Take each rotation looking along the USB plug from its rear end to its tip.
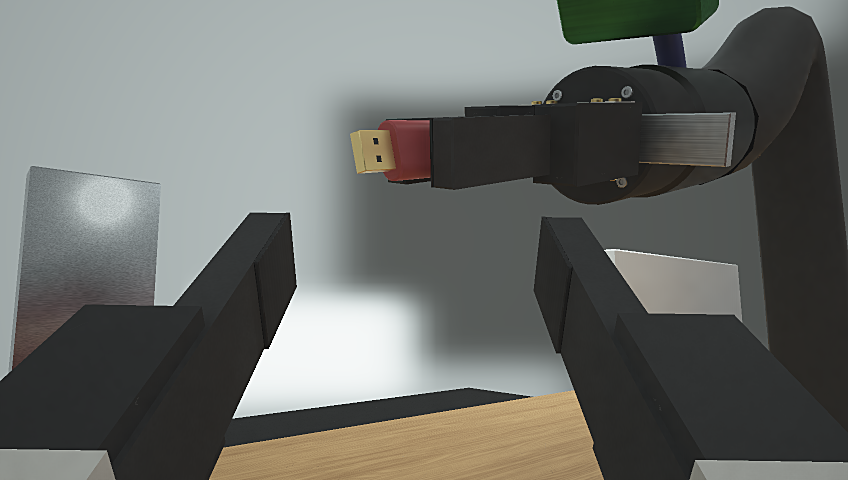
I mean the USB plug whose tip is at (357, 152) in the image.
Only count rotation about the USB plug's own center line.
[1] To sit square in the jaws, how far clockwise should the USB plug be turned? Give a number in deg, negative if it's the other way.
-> -14.2
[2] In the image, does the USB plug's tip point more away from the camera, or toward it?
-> toward
